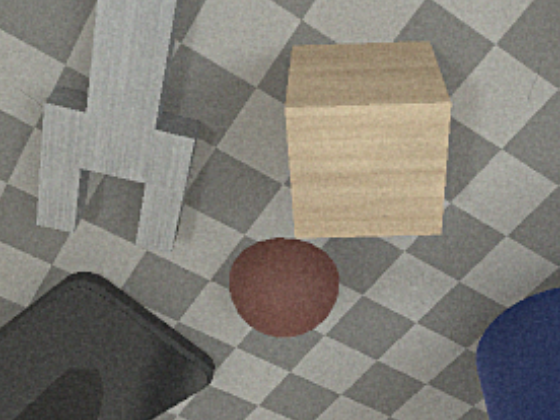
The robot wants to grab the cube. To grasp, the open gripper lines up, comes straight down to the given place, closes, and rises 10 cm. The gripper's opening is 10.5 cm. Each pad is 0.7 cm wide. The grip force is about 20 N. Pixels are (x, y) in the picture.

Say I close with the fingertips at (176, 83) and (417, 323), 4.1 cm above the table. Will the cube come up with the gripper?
No
